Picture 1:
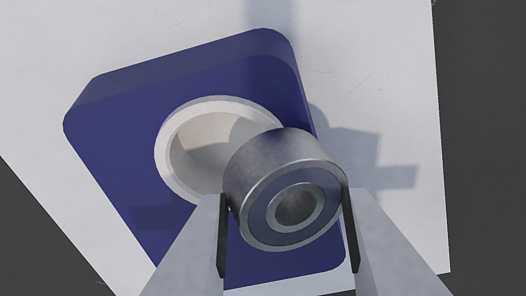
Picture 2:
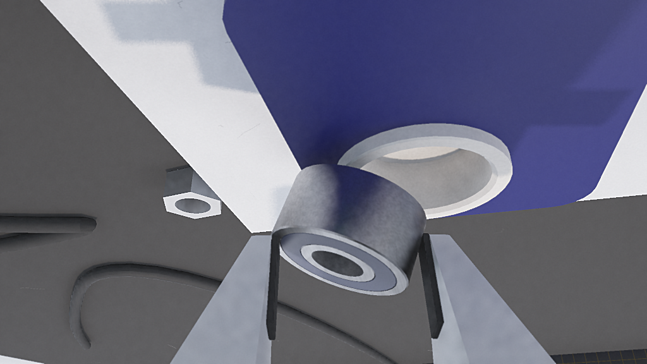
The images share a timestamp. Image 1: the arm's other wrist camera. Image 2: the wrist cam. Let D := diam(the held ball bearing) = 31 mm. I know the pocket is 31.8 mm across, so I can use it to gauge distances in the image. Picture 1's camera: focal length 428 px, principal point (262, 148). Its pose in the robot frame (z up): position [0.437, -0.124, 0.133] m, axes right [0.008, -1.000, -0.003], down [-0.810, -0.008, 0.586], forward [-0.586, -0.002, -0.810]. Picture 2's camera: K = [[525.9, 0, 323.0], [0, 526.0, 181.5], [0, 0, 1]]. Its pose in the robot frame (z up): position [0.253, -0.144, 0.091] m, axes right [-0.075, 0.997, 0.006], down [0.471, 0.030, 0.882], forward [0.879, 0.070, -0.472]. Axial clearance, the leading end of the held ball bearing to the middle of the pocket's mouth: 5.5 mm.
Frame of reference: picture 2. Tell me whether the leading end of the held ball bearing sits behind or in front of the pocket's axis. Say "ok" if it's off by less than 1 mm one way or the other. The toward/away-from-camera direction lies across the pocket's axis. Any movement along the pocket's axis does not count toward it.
In front

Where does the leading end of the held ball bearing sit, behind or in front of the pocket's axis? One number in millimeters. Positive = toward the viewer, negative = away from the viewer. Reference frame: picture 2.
3.5

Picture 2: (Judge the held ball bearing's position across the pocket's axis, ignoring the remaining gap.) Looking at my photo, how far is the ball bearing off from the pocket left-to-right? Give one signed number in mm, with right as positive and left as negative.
-14.6 mm

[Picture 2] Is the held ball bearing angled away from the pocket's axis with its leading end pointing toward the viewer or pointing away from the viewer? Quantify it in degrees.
Away, 3.7°

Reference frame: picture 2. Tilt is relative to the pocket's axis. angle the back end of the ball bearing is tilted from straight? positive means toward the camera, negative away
+3.7°

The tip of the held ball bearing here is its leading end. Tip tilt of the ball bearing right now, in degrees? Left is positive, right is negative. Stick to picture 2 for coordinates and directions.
-19.9°
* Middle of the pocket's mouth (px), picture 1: (223, 161)
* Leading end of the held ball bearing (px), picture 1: (274, 174)
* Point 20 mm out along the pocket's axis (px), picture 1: (217, 209)
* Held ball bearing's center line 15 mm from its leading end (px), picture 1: (296, 208)
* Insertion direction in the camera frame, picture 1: [0.00, -0.59, 0.81]
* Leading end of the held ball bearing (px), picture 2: (359, 204)
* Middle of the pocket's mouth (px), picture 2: (422, 185)
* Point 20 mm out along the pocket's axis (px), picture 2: (430, 267)
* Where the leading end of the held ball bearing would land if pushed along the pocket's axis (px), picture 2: (358, 182)
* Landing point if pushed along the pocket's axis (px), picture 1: (274, 162)
